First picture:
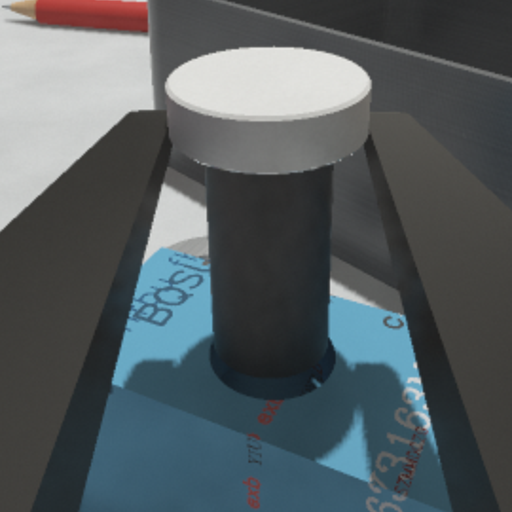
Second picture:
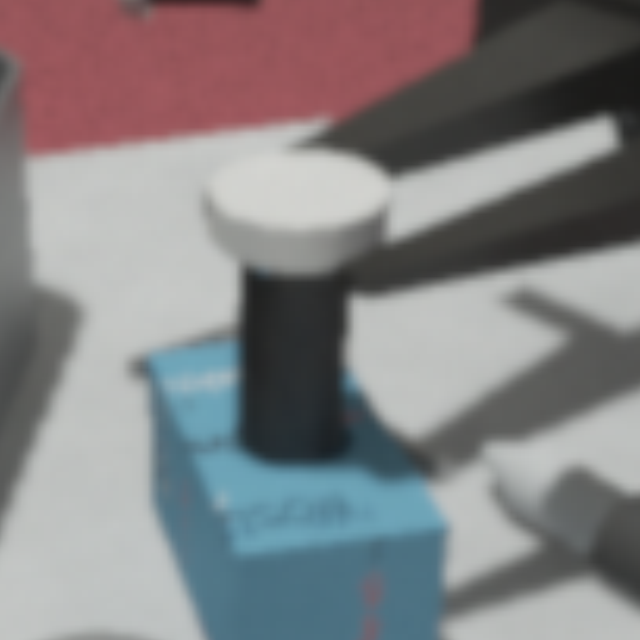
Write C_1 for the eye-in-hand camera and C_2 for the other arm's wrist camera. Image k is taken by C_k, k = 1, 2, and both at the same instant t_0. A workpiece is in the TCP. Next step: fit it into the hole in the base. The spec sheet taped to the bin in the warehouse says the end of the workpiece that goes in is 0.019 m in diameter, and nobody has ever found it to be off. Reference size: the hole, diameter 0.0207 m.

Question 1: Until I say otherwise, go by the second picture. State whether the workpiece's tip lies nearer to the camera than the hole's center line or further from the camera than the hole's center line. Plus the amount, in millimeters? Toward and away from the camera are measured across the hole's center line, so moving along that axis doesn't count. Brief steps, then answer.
The second picture: tip at [287, 434], hole at [294, 438]
The first picture: tip at [270, 337], hole at [272, 352]
Let g be the gap along the axis, d the offset away from the second picture's camera, and s the offset to the right in the second picture
s ≈ -1.2 mm
In the second picture it looks 0.6 mm out along the axis: 0.86 g + 0.51 d = 0.6
In the first picture it looks 2.4 mm out along the axis: 0.75 g - 0.43 d - 0.51 s = 2.4
Solving: g = 1.6 mm, d = -1.4 mm
So: nearer, 1.4 mm
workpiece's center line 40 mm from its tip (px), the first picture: [268, 114]
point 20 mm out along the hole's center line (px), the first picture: [273, 249]
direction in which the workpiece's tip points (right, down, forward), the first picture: [0.02, 0.92, 0.40]
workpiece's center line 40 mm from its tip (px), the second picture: [298, 219]
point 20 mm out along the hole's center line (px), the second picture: [298, 336]
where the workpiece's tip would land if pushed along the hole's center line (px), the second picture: [287, 442]
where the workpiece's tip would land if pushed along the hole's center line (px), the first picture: [270, 344]
